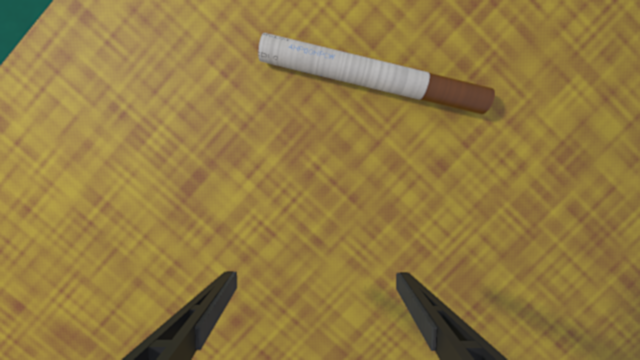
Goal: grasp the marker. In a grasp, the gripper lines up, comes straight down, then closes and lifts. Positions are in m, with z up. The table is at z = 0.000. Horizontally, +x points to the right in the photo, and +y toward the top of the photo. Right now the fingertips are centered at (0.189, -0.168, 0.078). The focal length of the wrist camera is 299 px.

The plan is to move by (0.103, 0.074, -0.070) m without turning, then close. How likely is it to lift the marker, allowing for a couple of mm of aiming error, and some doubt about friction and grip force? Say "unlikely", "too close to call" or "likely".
unlikely

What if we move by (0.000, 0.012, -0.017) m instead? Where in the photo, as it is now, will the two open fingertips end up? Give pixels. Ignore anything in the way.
(246, 239) and (386, 240)
